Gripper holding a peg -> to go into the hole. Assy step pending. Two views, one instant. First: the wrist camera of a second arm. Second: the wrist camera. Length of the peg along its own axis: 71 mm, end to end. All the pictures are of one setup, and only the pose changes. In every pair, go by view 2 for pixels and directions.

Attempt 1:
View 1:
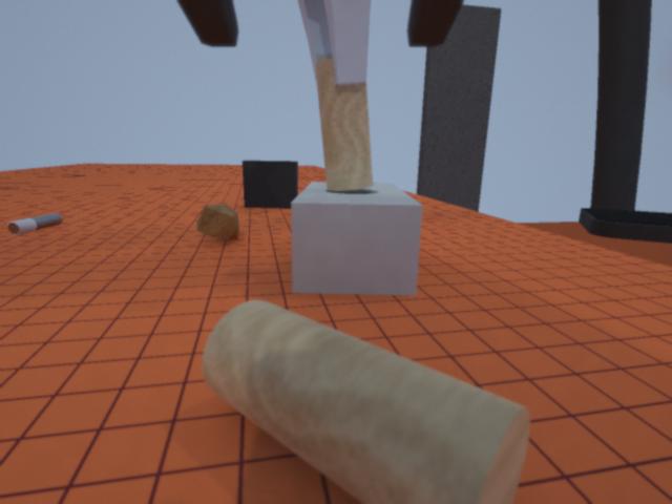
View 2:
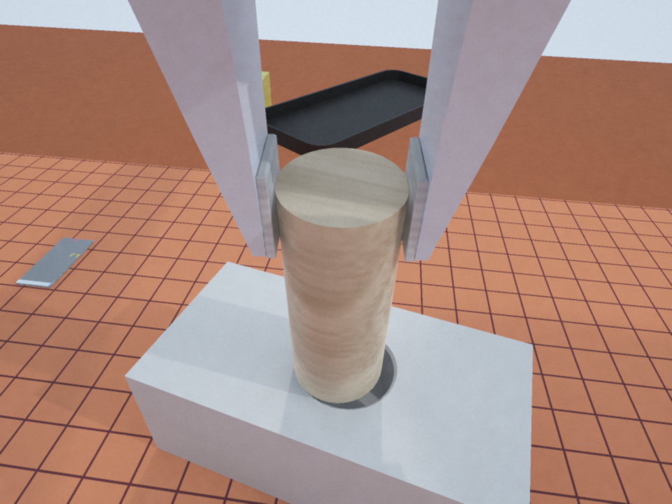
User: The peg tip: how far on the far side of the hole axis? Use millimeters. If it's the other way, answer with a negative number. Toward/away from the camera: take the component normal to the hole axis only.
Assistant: -0.4
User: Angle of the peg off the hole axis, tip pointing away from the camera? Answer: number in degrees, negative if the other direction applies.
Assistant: 6
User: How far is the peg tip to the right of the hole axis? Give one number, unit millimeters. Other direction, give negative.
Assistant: -3.2
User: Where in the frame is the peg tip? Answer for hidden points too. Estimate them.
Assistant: (337, 361)
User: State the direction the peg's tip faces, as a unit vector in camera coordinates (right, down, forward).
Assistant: [-0.01, 0.71, 0.70]

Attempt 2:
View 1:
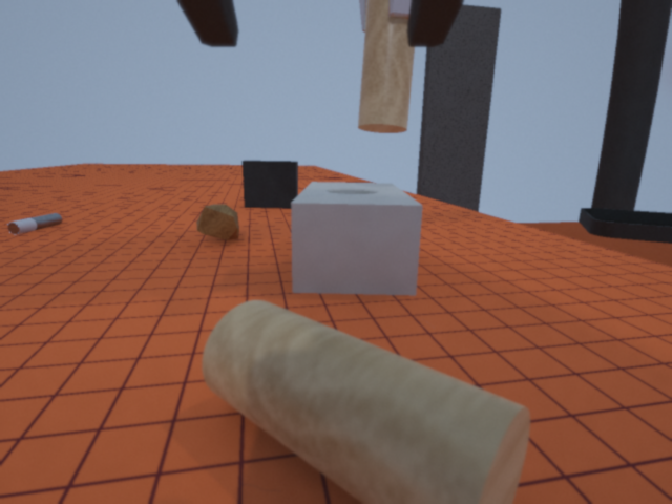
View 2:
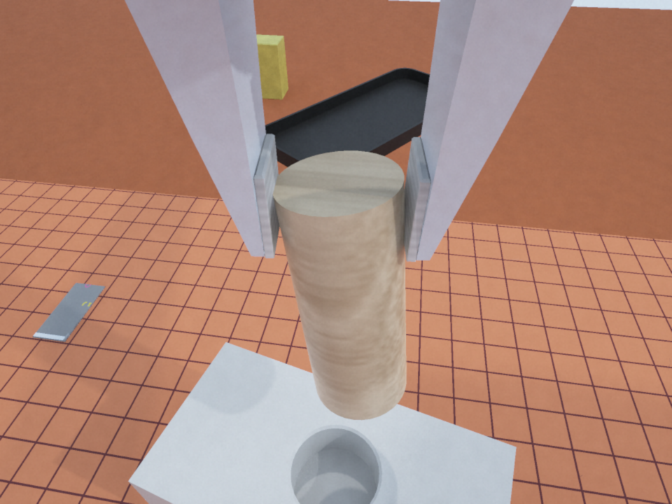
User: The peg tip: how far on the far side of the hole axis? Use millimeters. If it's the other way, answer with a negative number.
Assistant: 14.7
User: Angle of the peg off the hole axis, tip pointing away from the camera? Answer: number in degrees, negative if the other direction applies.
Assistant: -5
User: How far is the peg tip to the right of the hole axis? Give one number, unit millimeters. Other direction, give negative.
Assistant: 8.0
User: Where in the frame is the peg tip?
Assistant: (360, 378)
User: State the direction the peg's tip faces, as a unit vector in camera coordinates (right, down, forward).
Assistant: [0.10, 0.78, 0.61]

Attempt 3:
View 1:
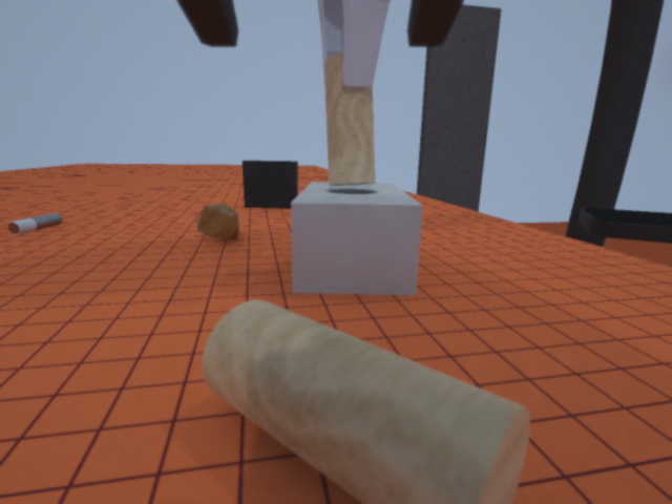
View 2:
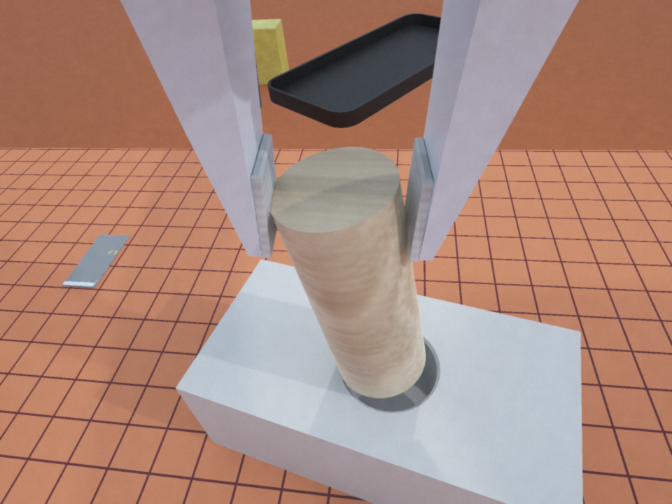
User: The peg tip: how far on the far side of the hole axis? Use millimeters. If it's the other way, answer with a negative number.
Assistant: 0.8
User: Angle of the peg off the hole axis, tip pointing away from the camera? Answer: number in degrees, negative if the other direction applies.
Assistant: 1
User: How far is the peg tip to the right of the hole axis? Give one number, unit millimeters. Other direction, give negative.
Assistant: -2.8
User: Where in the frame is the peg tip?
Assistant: (381, 356)
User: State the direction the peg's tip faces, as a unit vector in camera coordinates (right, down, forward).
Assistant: [0.22, 0.68, 0.70]

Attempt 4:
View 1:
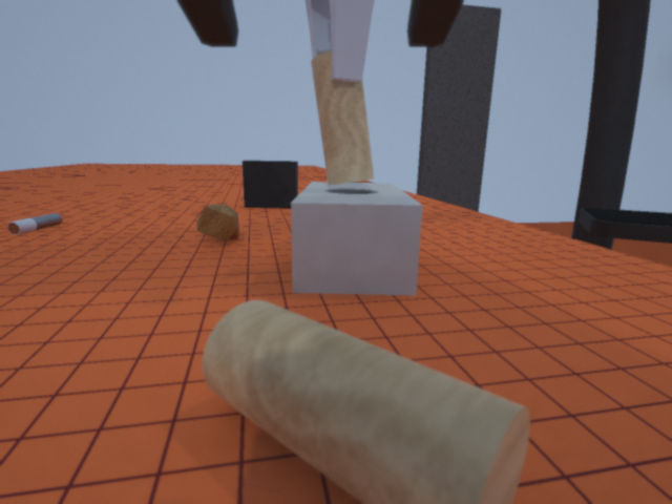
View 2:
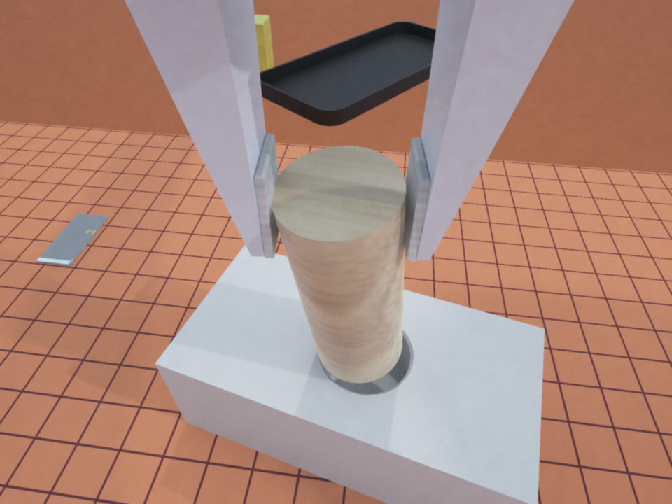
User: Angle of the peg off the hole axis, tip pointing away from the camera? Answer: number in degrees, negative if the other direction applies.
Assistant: 8
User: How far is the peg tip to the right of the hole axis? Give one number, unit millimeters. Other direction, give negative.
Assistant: -2.5
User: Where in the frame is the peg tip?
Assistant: (359, 342)
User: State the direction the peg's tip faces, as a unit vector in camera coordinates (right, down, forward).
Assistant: [0.10, 0.62, 0.78]
